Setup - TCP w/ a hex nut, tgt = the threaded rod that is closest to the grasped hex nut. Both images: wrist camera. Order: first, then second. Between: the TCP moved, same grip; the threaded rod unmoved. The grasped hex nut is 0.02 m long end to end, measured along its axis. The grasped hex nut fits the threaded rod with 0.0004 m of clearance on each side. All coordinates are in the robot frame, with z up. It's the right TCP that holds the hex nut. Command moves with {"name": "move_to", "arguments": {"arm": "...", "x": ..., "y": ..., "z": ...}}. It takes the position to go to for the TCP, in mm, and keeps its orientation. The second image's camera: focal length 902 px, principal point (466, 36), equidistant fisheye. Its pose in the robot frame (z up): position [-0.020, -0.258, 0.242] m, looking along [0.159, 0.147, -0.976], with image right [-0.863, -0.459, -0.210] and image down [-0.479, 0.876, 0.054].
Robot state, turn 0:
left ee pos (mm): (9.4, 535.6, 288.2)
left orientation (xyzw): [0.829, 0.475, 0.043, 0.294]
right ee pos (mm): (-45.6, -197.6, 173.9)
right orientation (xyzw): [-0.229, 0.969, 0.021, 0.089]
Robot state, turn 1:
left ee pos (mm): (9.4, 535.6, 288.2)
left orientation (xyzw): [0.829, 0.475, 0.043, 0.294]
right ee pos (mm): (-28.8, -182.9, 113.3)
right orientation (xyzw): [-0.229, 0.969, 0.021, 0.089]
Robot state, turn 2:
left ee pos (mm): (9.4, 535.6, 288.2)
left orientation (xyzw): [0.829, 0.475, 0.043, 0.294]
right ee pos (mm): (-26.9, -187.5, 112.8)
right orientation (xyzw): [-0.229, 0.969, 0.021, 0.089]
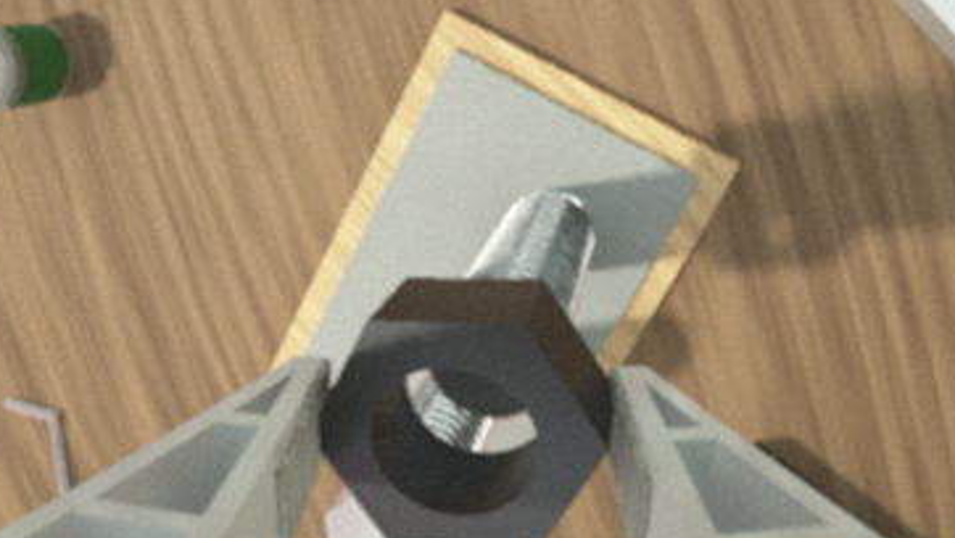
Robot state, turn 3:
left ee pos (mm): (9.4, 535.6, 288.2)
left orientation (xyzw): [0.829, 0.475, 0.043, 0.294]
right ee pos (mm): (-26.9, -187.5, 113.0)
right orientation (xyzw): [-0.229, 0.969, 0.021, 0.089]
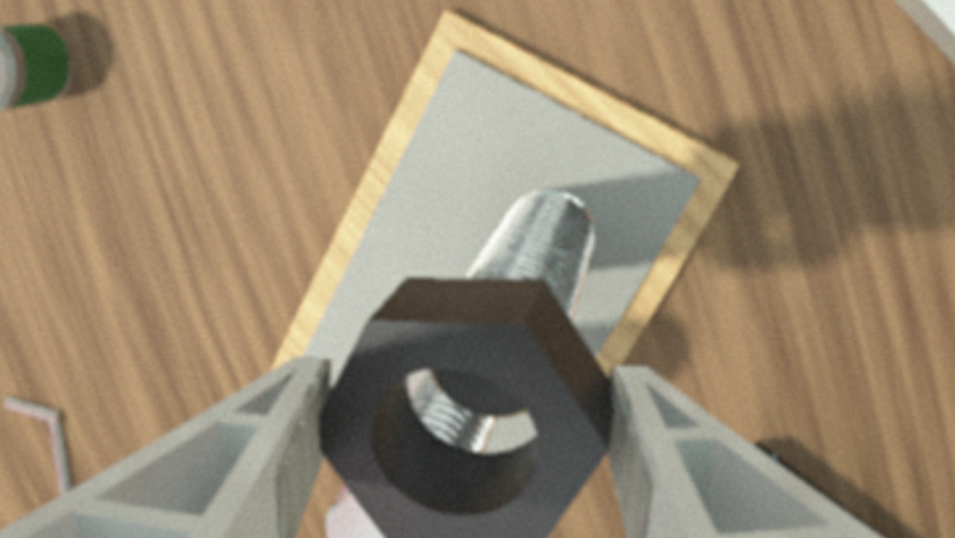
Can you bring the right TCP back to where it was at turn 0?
{"name": "move_to", "arguments": {"arm": "right", "x": -45.6, "y": -197.6, "z": 173.9}}
